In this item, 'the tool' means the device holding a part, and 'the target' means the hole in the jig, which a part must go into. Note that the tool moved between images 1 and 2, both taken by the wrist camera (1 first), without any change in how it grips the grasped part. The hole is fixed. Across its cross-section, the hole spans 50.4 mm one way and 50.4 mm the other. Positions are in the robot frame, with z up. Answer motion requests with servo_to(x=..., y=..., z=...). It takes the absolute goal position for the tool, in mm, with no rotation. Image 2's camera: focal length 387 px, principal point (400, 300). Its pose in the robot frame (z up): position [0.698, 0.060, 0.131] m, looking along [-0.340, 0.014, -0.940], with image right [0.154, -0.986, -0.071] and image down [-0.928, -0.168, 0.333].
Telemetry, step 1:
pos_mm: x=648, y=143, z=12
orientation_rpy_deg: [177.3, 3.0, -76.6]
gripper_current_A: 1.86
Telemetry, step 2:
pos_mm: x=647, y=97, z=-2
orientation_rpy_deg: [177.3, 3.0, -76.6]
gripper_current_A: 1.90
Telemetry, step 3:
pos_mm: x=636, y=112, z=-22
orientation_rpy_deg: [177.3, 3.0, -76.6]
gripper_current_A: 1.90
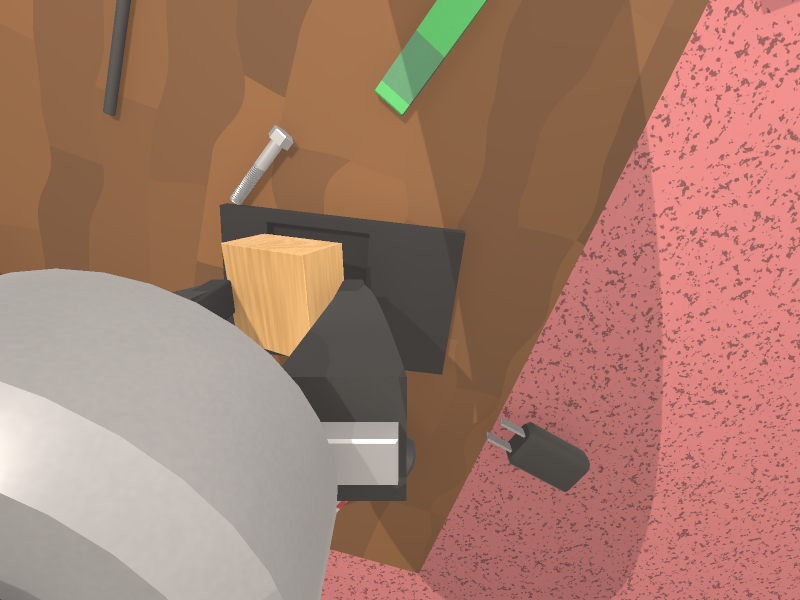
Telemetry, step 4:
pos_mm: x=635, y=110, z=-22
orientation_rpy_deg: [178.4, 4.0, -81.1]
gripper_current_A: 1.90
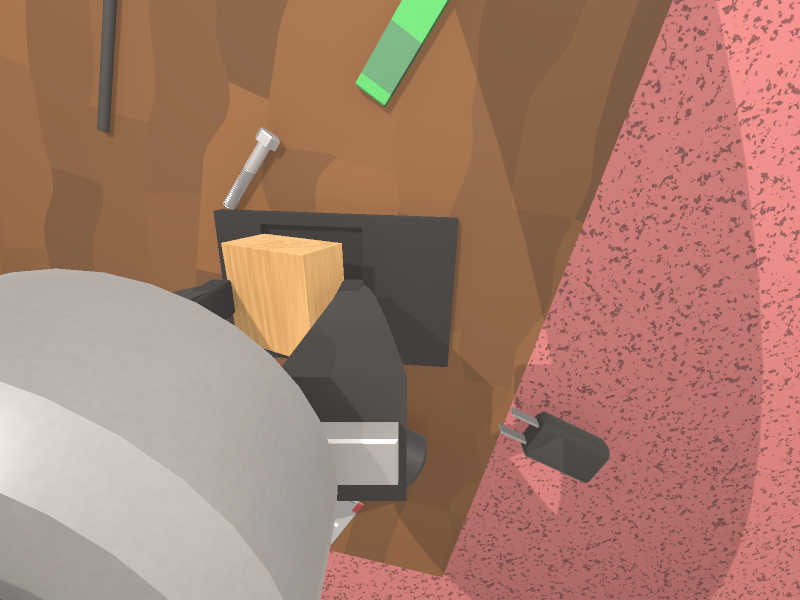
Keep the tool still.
servo_to(x=635, y=110, z=-22)
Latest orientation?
[178.4, 4.0, -81.1]
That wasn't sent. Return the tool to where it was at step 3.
servo_to(x=636, y=112, z=-22)
